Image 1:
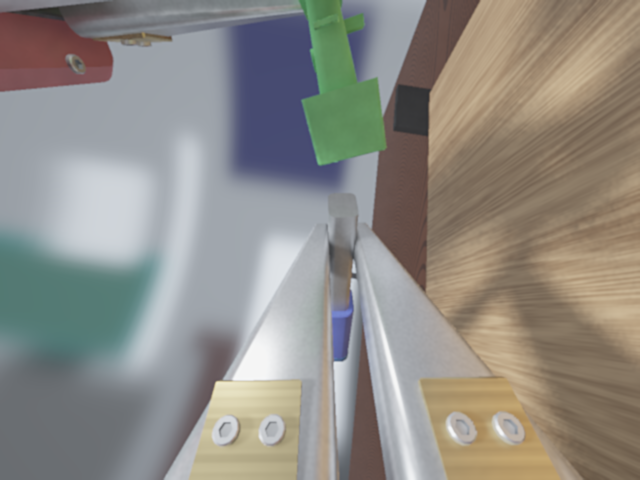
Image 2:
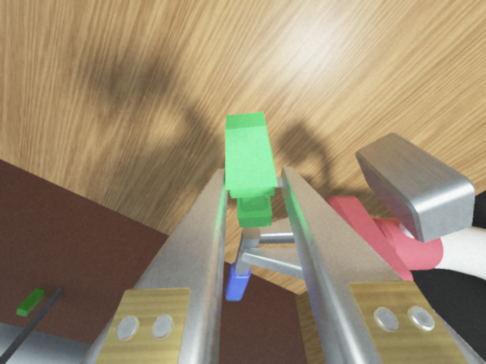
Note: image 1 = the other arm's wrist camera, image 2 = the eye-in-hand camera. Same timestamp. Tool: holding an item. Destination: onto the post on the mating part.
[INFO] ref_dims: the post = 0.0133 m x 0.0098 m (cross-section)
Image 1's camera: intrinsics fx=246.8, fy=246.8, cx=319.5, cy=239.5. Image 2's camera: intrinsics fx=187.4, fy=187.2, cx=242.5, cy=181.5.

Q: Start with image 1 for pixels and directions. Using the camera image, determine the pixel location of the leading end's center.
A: (350, 149)
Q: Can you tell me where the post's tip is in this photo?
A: (342, 204)
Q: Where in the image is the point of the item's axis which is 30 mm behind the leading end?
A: (324, 14)
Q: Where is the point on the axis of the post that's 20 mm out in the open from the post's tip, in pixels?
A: (345, 146)
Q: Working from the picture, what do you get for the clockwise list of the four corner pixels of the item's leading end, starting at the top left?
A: (322, 149), (376, 135), (387, 149), (318, 166)
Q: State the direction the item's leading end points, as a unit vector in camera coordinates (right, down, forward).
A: [0.25, 0.83, 0.49]
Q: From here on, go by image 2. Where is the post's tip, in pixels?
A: (251, 232)
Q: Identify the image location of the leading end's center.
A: (254, 215)
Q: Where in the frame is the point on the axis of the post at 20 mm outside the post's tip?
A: (257, 215)
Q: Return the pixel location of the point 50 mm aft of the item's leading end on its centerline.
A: (250, 168)
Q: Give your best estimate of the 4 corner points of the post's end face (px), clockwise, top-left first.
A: (242, 227), (259, 227), (261, 238), (243, 238)
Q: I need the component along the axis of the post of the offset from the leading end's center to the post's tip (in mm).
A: 18.6 mm
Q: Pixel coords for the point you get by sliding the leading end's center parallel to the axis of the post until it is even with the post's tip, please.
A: (250, 231)
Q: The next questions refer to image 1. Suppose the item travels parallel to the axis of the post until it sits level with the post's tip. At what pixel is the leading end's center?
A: (347, 202)
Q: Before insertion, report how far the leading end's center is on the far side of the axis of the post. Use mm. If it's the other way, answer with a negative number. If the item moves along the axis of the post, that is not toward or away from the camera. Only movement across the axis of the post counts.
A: 1.2
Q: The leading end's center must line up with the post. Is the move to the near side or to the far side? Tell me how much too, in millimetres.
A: near side, 1.2 mm
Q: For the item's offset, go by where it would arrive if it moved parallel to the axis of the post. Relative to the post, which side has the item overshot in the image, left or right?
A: Right
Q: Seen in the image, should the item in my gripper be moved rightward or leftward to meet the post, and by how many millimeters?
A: Leftward, 1.4 mm
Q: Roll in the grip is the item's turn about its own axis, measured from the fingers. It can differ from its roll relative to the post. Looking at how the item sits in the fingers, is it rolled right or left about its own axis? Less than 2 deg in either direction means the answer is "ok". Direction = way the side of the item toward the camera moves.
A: ok
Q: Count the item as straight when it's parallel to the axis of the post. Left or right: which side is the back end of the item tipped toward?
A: Left
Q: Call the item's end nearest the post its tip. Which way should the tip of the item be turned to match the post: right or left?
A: Left
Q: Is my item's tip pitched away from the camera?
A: No.
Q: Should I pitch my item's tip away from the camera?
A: Yes.
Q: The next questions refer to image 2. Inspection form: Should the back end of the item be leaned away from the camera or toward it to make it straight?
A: The back end should be leaned 17° away from the camera.
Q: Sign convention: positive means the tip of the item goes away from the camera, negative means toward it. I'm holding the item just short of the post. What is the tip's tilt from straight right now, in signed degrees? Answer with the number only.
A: 17
